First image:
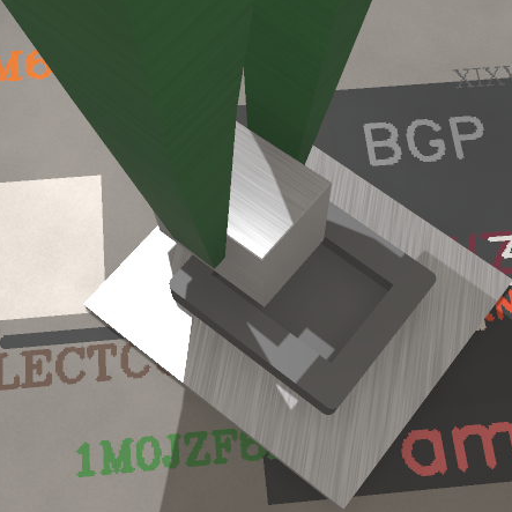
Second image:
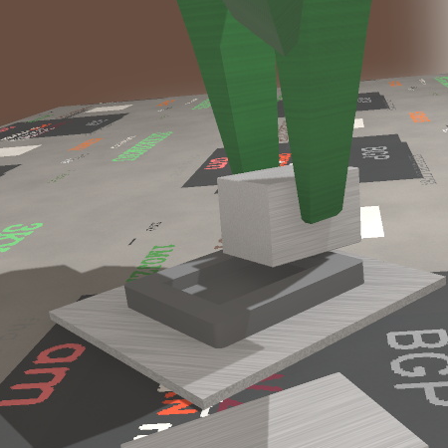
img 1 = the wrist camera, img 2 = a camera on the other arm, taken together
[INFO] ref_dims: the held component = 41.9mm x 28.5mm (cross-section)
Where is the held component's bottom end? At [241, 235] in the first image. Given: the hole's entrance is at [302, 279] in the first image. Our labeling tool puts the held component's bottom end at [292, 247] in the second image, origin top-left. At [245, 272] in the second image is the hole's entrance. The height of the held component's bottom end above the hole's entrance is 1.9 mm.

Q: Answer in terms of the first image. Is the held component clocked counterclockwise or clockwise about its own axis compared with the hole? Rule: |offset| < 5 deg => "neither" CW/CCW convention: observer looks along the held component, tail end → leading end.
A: neither
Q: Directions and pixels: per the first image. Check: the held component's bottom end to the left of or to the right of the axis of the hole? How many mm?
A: left, 20.2 mm
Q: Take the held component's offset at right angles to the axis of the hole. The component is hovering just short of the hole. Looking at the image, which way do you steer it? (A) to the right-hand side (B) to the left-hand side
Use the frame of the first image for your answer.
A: A
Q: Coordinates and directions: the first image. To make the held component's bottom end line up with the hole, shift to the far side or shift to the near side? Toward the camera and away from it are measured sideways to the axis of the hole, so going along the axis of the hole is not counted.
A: near side
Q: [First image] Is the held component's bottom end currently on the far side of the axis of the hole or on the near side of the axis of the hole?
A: far side
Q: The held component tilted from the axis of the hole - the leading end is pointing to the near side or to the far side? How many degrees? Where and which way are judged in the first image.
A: near side, 1 deg
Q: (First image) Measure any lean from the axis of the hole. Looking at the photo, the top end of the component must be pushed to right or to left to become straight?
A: right
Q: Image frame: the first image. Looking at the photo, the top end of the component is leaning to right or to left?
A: left
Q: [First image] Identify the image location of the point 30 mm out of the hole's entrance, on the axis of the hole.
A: [315, 226]
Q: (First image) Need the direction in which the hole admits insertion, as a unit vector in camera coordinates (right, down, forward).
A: [-0.01, 0.25, 0.97]
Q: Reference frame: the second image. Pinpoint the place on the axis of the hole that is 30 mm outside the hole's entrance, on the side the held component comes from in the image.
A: [234, 187]
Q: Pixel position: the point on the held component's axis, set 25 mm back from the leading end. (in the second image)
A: [289, 179]
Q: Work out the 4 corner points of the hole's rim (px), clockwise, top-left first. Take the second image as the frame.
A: [162, 283], [266, 245], [325, 261], [219, 305]
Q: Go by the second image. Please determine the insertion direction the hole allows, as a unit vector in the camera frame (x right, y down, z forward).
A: [0.09, 0.95, 0.29]
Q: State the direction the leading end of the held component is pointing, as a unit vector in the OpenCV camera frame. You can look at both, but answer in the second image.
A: [0.05, 0.97, 0.23]
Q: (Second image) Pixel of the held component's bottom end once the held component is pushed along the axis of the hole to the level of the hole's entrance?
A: [293, 252]
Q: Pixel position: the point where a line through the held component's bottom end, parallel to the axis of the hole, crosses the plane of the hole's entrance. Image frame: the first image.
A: [241, 238]
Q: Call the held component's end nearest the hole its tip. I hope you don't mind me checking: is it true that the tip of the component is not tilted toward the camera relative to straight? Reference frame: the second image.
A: No
